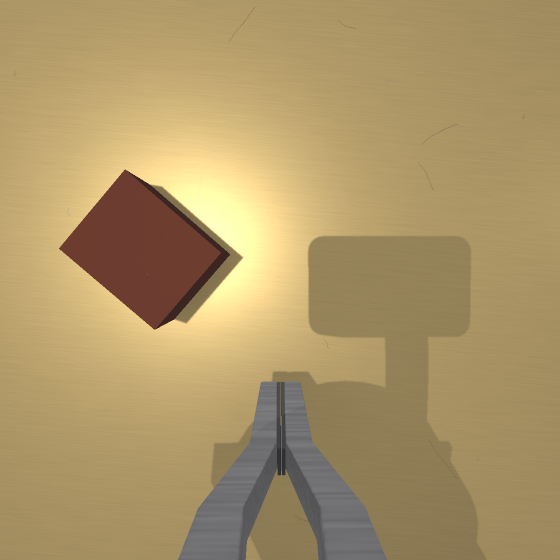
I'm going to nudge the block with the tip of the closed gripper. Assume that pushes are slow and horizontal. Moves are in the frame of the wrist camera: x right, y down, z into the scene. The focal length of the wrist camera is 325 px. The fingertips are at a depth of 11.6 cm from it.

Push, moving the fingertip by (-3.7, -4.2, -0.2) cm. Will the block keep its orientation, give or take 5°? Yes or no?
Yes
